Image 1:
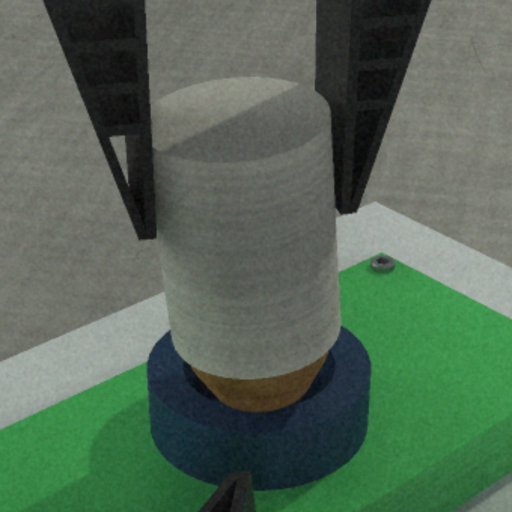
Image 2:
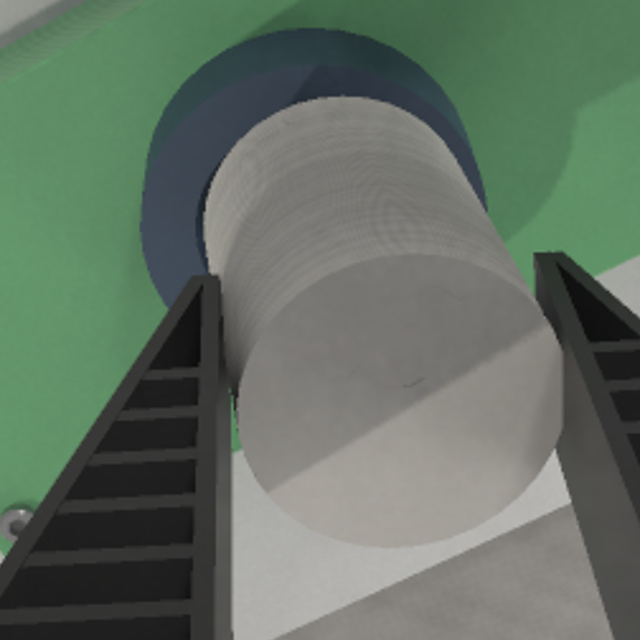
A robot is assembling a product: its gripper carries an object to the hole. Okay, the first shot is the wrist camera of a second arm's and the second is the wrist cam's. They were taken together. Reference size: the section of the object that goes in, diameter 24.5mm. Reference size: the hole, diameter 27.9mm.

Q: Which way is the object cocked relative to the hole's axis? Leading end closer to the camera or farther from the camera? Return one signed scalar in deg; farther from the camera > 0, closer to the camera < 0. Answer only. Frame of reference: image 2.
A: 1
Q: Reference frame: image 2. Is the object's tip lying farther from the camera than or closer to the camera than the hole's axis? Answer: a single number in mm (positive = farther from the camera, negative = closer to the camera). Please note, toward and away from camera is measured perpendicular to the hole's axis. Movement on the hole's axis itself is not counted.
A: -6.4
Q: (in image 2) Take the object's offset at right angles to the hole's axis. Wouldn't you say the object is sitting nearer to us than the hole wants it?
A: Yes
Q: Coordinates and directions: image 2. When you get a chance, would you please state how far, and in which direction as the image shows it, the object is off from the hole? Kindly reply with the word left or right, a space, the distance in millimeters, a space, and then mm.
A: right 1.6 mm
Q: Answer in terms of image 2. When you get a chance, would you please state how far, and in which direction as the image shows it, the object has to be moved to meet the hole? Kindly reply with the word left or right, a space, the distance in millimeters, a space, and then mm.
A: left 1.6 mm
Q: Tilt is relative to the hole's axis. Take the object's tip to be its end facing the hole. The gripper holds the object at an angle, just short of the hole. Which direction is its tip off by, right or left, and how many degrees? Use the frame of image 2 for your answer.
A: Left, 5 degrees
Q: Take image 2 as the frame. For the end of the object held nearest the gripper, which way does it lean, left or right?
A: right
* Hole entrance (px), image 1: (259, 363)
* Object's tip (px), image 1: (261, 380)
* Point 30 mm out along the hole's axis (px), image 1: (259, 218)
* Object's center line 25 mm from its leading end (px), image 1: (249, 262)
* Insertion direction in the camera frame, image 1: [-0.02, 0.83, 0.56]
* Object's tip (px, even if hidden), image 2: (321, 180)
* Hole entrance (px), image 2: (313, 228)
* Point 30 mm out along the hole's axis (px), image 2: (326, 357)
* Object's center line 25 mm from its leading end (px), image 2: (355, 274)
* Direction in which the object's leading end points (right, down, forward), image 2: [-0.05, -0.34, 0.94]
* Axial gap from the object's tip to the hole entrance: 1.0 mm
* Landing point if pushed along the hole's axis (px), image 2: (321, 177)
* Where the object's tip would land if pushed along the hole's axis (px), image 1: (261, 384)
